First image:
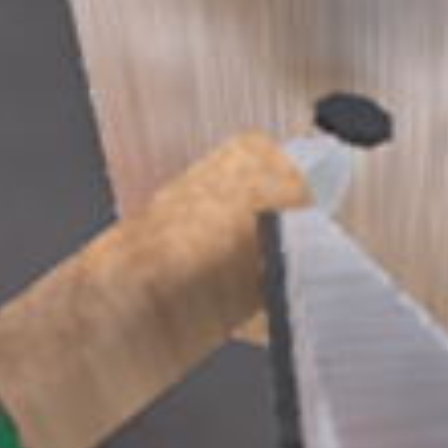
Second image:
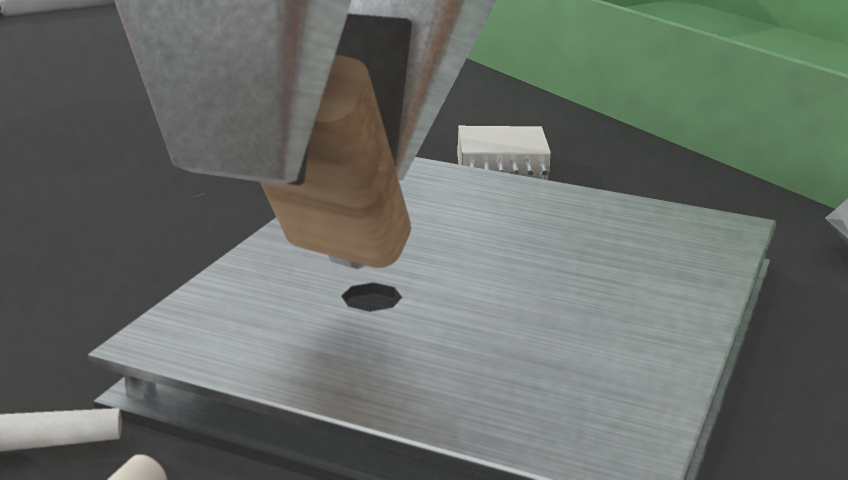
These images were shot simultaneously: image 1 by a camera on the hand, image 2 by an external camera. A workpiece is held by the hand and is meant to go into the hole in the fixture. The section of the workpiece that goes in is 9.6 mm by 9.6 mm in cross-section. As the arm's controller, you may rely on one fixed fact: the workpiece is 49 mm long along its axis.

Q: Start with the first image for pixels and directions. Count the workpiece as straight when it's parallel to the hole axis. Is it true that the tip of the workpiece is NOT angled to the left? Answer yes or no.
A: yes
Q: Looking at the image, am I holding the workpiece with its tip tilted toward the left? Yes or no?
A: No
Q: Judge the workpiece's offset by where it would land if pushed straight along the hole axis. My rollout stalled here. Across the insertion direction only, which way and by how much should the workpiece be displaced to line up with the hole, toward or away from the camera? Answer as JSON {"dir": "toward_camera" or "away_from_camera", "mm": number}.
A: {"dir": "away_from_camera", "mm": 2.8}
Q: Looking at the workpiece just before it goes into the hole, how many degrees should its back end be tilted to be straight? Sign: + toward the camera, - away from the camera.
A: +12°
